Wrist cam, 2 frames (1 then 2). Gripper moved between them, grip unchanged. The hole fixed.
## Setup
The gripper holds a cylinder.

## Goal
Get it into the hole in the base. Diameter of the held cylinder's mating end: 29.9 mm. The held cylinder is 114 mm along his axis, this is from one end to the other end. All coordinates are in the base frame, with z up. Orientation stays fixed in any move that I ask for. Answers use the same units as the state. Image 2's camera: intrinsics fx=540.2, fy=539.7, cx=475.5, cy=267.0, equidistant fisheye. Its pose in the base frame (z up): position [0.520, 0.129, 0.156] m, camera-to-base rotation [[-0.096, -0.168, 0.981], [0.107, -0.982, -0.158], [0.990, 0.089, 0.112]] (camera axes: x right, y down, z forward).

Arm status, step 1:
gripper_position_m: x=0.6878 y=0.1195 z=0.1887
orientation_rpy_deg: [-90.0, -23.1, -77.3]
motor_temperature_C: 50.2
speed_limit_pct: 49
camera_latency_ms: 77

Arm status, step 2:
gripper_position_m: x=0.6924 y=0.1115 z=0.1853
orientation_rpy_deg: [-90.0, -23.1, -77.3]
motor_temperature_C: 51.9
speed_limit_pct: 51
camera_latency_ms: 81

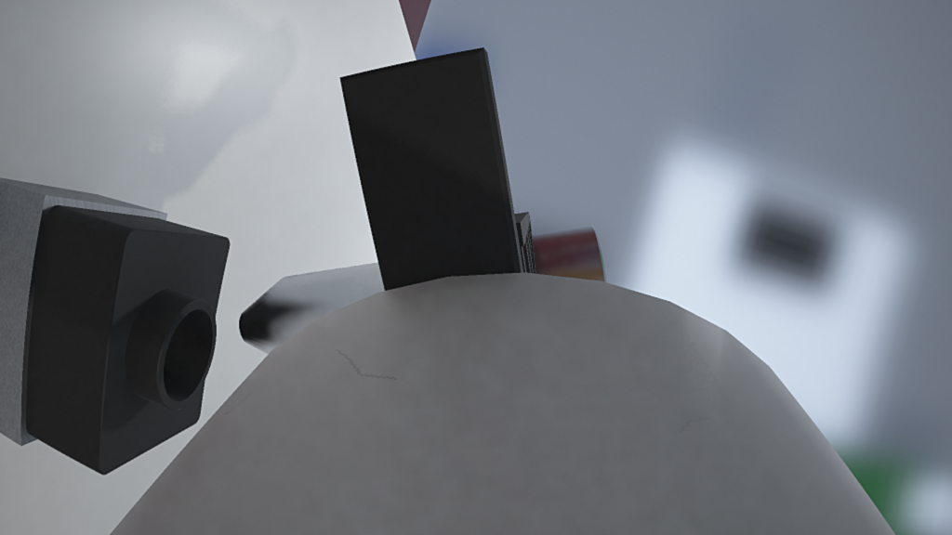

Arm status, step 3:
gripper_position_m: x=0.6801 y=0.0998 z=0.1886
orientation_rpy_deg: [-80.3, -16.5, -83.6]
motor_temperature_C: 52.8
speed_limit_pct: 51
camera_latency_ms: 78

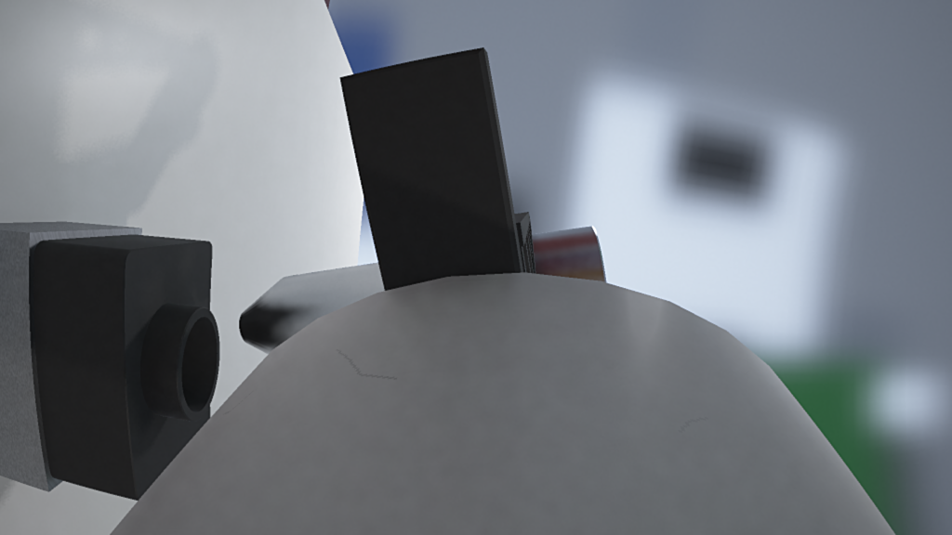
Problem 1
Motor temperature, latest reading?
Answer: 52.8 C
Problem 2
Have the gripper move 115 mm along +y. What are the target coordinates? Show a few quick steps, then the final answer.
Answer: Now at x=0.6801 y=0.0998 z=0.1886
Move by x=0.0000 y=0.1150 z=0.0000
x: 0.6801 + 0.0000 = 0.6801
y: 0.0998 + 0.1150 = 0.2148
z: 0.1886 + 0.0000 = 0.1886
=> x=0.6801 y=0.2148 z=0.1886
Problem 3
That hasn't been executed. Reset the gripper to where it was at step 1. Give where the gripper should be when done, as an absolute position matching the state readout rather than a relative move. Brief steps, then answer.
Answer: Now at x=0.6801 y=0.0998 z=0.1886
Move by x=0.0077 y=0.0197 z=0.0001
x: 0.6801 + 0.0077 = 0.6878
y: 0.0998 + 0.0197 = 0.1195
z: 0.1886 + 0.0001 = 0.1887
=> x=0.6878 y=0.1195 z=0.1887
